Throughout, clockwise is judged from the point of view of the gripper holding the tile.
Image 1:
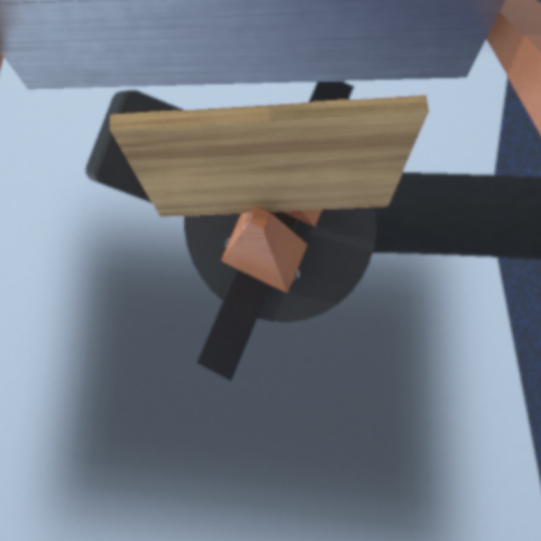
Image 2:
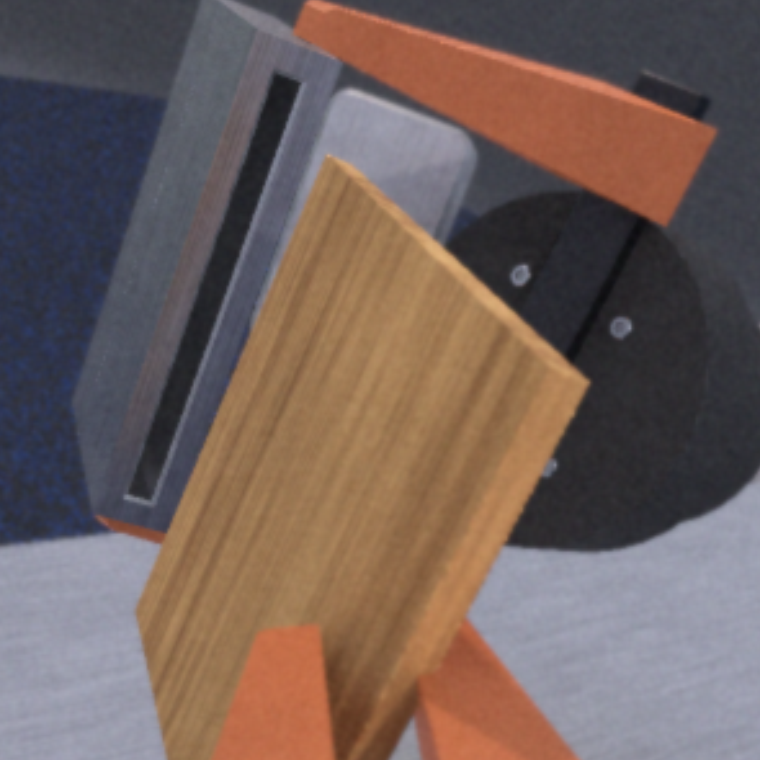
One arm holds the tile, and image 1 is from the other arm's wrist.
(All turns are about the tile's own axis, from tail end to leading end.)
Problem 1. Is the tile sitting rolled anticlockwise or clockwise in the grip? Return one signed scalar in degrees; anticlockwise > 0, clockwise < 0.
-28
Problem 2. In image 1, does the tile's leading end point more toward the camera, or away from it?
Toward
